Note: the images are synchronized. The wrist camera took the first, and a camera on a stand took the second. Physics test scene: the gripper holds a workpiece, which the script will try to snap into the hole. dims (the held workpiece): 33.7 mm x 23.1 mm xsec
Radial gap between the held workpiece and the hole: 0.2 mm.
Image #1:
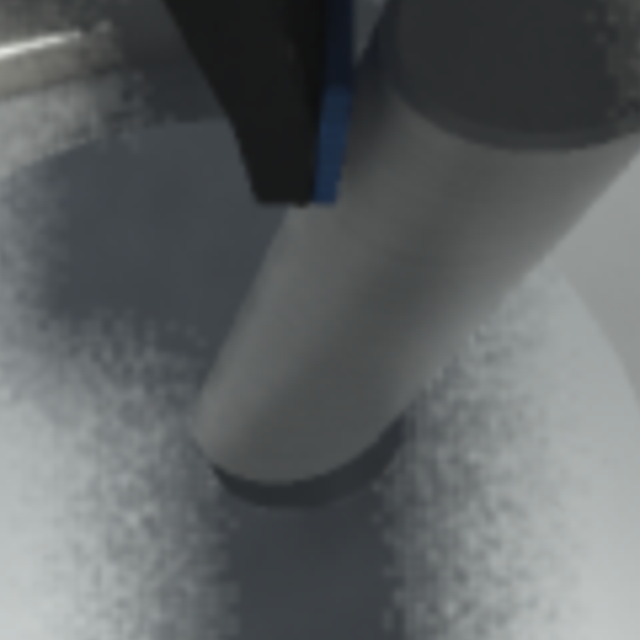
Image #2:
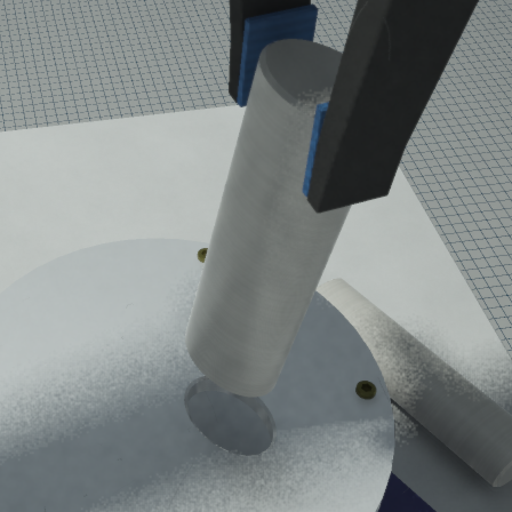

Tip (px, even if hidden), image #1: (296, 405)
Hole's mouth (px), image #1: (307, 438)
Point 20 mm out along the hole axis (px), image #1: (312, 411)
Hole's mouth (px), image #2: (229, 414)
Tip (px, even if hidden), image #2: (229, 357)
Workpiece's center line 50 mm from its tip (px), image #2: (260, 267)
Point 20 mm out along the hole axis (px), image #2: (234, 378)
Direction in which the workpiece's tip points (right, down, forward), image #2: [-0.05, 0.65, 0.76]
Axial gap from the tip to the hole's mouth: 27.5 mm
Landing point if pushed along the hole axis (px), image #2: (223, 408)
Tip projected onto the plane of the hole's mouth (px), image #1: (290, 443)

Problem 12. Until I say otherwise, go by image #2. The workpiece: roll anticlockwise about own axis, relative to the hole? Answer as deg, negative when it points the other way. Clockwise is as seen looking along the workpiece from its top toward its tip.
+7

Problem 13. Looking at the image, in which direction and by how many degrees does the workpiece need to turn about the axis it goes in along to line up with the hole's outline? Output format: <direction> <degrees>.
clockwise 7

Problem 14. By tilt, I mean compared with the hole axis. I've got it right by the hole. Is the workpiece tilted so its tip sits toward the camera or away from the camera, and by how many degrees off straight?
Tip away from the camera, 6°

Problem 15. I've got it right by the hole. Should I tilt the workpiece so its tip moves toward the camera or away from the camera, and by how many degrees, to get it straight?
Tip toward the camera, 6°

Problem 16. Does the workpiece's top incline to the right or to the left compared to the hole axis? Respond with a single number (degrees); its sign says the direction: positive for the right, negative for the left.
+6

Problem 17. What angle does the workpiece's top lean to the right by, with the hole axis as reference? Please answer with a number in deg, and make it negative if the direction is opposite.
+6

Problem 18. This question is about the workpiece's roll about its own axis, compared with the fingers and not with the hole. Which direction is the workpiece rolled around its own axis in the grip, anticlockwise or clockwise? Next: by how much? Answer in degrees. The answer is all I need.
Anticlockwise, 26°

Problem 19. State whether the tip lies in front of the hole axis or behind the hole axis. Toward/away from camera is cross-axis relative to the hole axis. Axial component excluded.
Behind

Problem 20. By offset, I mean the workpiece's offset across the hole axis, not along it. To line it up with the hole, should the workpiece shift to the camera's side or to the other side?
the camera's side

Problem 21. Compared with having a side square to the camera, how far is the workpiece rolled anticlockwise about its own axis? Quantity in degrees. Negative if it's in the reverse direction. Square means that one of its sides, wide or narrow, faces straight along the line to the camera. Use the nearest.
-25
